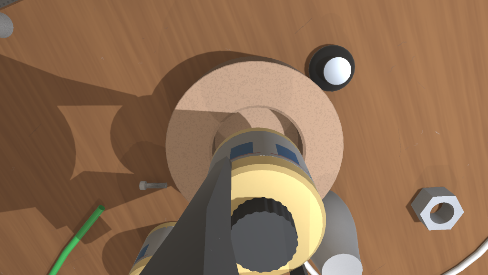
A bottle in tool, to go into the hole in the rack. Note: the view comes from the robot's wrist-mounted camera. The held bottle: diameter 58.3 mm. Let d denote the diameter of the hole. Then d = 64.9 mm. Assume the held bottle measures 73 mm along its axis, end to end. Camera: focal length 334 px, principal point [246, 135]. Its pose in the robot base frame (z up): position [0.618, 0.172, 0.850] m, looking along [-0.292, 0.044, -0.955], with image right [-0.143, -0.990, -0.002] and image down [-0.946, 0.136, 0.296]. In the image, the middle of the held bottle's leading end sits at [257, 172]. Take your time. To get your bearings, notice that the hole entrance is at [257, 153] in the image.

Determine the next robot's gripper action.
It's lined up and straight, so push it straight in.

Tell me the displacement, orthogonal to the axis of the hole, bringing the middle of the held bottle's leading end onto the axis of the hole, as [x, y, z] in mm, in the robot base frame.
[0.7, -1.2, 0.0]

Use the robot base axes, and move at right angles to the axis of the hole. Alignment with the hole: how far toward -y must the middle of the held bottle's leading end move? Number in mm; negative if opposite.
1.2

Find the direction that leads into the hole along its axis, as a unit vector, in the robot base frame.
[0.00, 0.00, -1.00]

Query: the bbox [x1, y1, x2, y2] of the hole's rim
[211, 108, 303, 194]

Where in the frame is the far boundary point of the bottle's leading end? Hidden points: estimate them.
[260, 210]

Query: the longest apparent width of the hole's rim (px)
91

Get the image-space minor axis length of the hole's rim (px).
86

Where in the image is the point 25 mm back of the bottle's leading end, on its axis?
[258, 190]

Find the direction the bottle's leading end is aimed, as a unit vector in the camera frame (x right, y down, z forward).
[0.00, -0.29, 0.96]

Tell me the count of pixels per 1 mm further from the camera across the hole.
1.3

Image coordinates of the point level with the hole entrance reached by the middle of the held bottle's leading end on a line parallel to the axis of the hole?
[255, 154]
